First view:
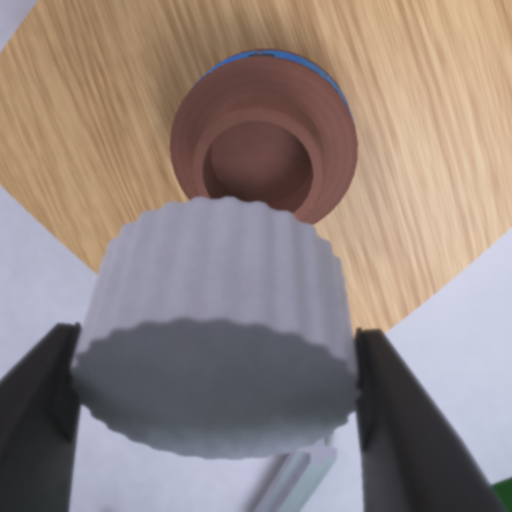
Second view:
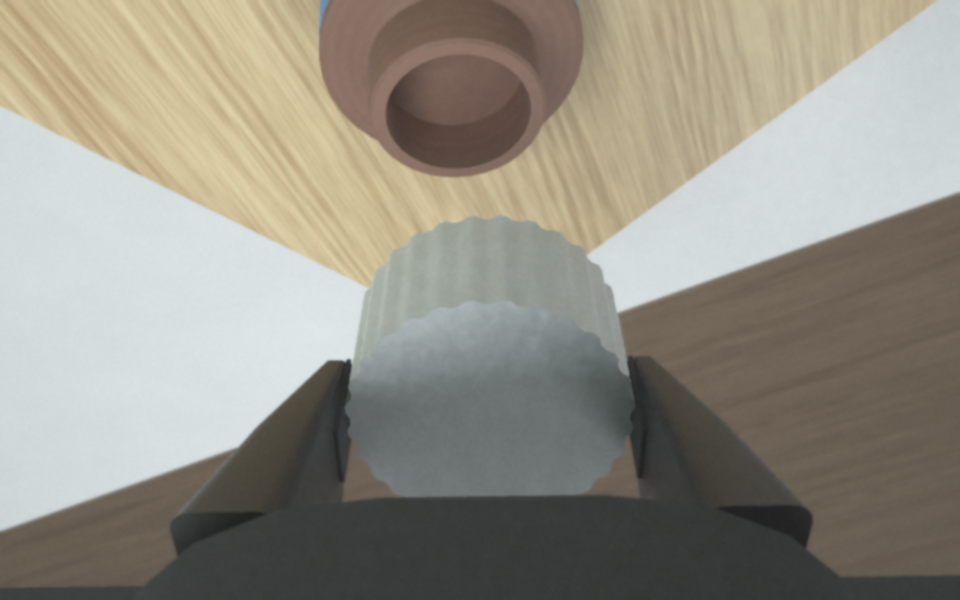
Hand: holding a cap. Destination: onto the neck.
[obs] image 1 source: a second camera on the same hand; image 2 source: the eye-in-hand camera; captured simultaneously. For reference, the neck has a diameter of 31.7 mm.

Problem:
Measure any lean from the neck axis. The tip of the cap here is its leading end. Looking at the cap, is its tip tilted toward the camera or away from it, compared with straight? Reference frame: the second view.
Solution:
away
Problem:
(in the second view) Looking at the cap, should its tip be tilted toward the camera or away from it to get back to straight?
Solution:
toward
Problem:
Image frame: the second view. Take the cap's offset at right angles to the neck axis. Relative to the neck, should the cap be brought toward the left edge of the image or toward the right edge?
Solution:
It should be brought toward the left edge.
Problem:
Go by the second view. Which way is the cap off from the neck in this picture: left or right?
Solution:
right
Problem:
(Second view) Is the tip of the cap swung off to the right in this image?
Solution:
Yes.
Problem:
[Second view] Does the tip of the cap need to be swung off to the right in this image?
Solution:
No.
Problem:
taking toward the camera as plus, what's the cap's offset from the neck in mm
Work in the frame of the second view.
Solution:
+0.6 mm
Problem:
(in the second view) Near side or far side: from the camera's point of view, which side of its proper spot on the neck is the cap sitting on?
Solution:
Near side
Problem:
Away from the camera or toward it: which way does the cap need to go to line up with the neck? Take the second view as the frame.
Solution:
away
